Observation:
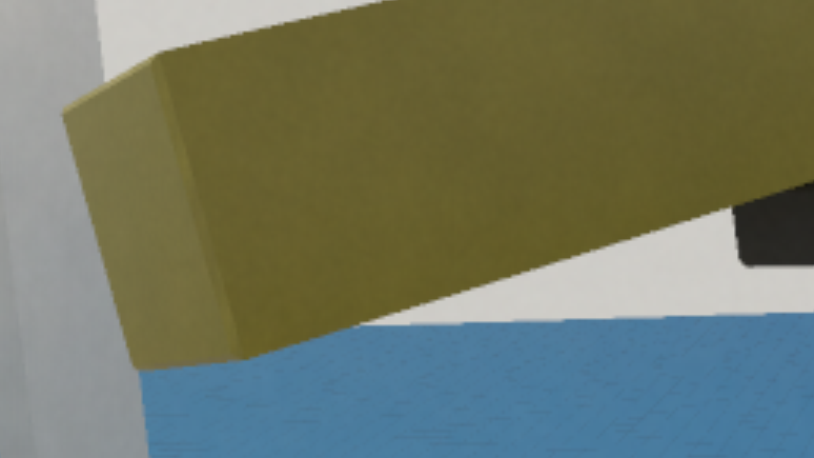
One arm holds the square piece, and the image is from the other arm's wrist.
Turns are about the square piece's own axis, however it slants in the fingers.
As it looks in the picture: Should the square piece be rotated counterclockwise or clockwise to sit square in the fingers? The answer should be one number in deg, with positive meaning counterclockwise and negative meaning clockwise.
-9

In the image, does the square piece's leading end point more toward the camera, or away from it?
Toward

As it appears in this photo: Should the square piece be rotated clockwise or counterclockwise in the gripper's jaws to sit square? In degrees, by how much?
Clockwise, 9°
